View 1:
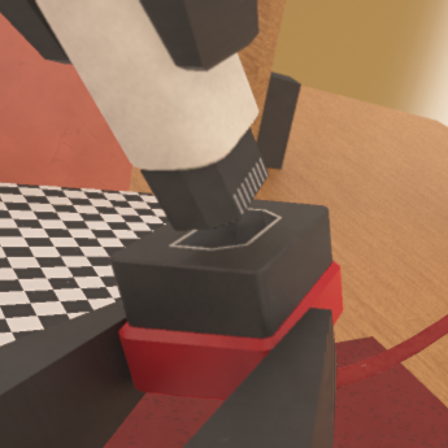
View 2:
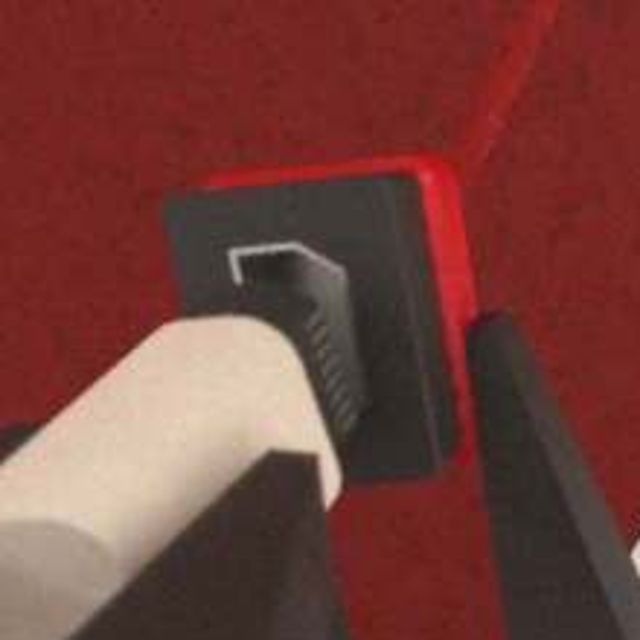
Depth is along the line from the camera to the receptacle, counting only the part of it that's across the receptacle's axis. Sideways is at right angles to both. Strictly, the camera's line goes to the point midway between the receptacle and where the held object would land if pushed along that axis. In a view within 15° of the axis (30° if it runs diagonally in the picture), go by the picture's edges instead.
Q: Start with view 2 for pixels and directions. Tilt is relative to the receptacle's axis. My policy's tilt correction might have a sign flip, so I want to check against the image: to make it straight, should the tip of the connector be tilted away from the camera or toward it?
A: The tip should be tilted away from the camera.
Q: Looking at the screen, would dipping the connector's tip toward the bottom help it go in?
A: Yes
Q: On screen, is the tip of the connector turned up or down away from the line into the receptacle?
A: up
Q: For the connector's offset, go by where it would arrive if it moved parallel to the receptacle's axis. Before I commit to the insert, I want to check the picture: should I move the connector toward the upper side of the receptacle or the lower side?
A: Move it toward the upper side in the picture.
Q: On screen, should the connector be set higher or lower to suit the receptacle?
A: higher
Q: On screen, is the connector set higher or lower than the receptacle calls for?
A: lower
